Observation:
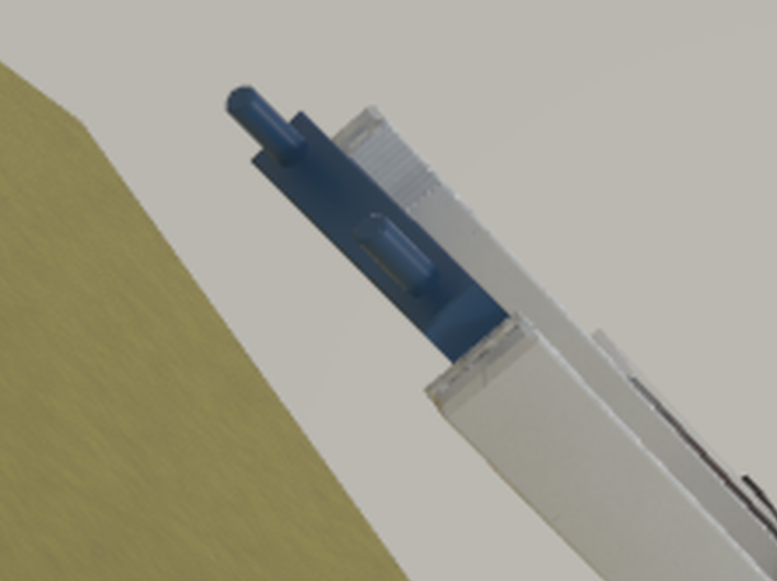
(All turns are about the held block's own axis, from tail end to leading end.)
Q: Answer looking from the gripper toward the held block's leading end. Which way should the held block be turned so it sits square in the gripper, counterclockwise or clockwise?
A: Counterclockwise
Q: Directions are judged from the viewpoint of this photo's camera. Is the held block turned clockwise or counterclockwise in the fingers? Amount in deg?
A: Counterclockwise, 7°
